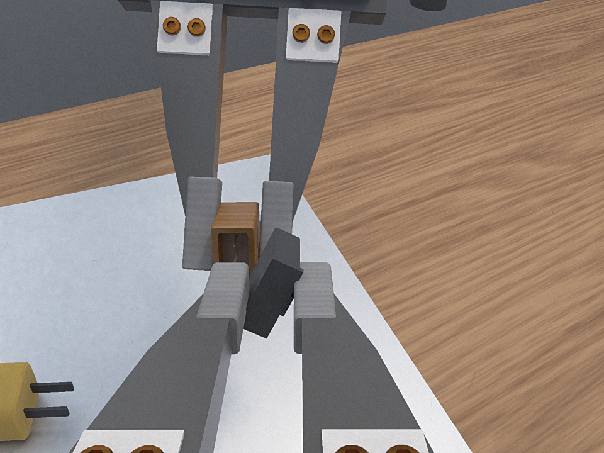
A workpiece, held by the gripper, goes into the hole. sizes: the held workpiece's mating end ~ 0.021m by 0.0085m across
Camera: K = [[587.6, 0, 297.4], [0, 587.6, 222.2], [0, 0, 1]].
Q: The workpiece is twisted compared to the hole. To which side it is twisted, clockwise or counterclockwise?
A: Clockwise
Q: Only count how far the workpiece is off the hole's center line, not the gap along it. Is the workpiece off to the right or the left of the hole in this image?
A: The right
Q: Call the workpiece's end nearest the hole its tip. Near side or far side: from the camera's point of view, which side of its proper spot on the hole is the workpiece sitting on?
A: Near side
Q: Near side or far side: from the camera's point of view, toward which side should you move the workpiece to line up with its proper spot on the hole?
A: Far side
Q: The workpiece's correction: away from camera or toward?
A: Away from the camera.
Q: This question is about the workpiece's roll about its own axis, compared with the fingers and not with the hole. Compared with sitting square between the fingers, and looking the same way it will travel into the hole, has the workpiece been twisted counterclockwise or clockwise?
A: clockwise
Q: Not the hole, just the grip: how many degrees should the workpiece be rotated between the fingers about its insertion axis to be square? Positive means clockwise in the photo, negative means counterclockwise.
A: -27°
